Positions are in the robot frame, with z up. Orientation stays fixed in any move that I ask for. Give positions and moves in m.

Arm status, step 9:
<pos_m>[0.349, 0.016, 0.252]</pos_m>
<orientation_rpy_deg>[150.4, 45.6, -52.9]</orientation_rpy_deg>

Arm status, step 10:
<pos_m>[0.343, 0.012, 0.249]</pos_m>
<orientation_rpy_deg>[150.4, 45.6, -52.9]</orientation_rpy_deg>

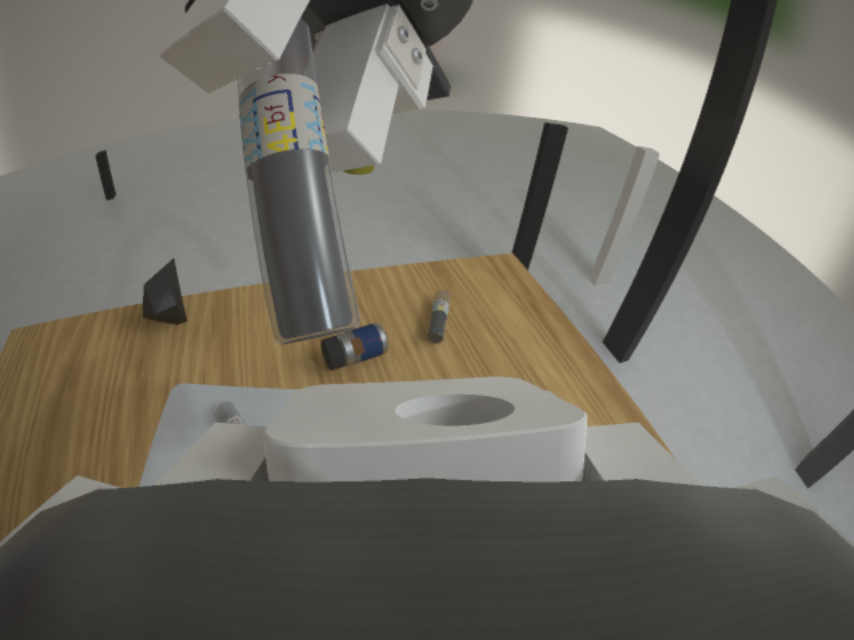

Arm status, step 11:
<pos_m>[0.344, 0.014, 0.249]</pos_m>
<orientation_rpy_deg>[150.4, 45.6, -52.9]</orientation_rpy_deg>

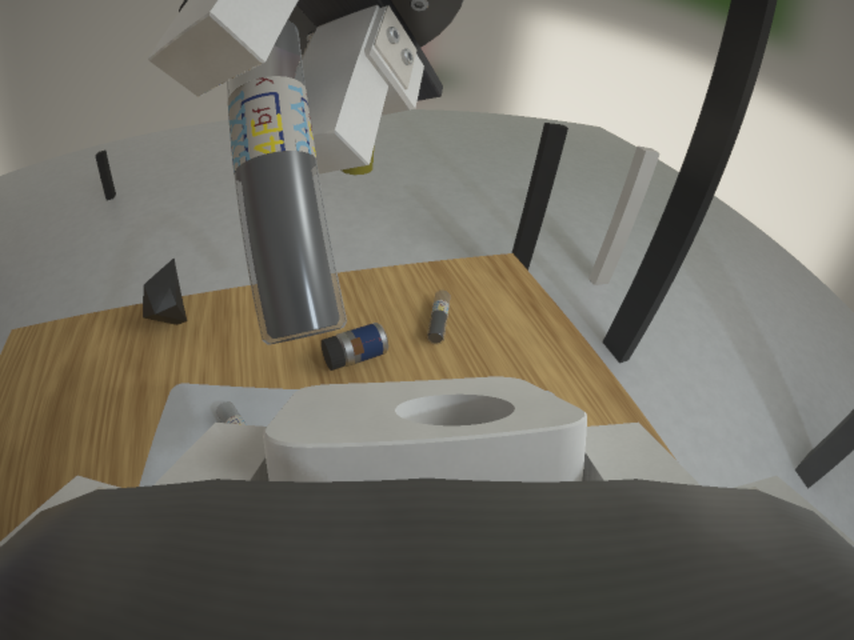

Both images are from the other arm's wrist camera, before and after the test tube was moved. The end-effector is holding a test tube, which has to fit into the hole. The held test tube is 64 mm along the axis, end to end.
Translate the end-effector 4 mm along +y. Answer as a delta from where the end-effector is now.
[0.000, 0.004, 0.000]
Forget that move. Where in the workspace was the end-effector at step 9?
[0.349, 0.016, 0.252]
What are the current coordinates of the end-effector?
[0.344, 0.014, 0.249]
